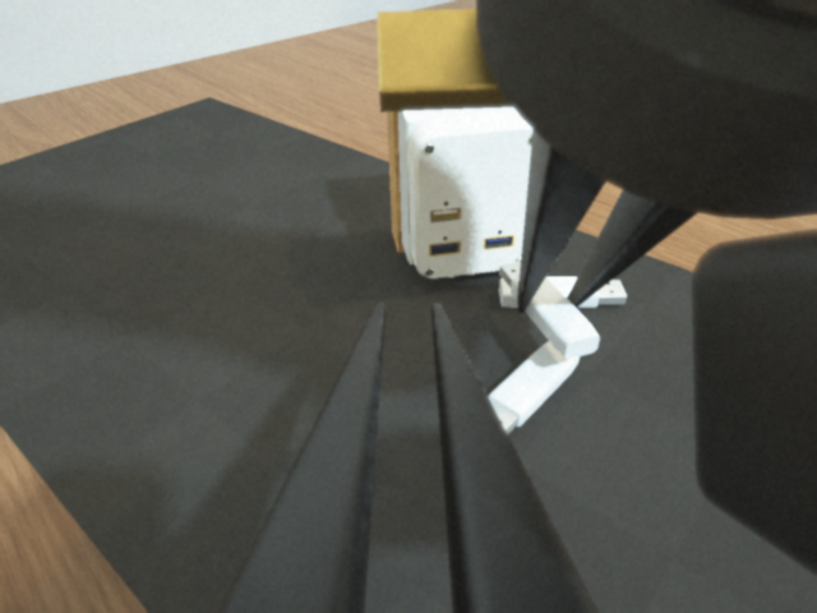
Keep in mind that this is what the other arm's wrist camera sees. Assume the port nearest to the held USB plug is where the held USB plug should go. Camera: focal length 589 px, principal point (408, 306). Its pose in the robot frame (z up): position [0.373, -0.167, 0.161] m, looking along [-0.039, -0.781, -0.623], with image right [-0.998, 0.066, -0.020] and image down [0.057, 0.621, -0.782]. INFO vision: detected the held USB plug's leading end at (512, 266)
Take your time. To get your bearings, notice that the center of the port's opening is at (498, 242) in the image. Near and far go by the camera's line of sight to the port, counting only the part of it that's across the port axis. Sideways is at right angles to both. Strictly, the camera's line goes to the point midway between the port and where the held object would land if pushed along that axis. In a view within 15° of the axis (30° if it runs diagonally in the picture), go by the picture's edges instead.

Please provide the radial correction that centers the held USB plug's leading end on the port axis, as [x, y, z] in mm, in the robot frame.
[-0.1, 0.0, -0.2]
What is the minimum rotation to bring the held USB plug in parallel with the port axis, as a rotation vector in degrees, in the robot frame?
[-1, 0, -8]
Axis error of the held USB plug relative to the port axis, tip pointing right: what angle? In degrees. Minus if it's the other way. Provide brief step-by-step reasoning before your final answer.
Tip at (512, 266)
50 mm back along its center line: (578, 342)
If it were straight, that would be at (558, 348)
The difference has a component of 20.3 px right
At about 2.99 px/mm, that's 20.3 / 2.99 = 6.8 mm
Its rear end leans asin(6.8 / 50) = 8° that way, so its tip points left
=> -8
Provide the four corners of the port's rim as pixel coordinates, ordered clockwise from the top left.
(485, 239), (513, 235), (512, 245), (484, 249)
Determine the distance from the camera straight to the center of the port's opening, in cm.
25.9 cm
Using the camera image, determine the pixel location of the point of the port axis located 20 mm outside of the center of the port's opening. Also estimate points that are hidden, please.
(513, 268)
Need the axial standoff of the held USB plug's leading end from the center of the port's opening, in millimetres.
19.0 mm
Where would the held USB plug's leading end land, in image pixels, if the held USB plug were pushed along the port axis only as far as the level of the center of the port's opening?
(498, 242)
